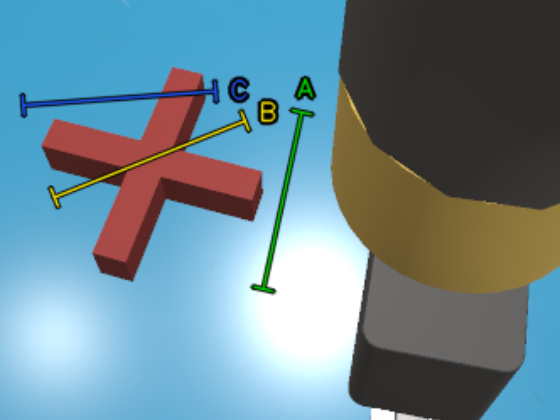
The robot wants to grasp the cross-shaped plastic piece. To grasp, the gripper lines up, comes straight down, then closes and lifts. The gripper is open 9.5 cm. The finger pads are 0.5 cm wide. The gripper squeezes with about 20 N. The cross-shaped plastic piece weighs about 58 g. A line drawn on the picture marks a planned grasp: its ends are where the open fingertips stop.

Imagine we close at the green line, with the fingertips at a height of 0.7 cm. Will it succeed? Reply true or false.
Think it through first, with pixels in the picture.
Open fingertips: (263, 289) and (301, 112)
Way in: clear.
Between the pads: nothing. They close 0.8 cm to the side of it.
Answer: false
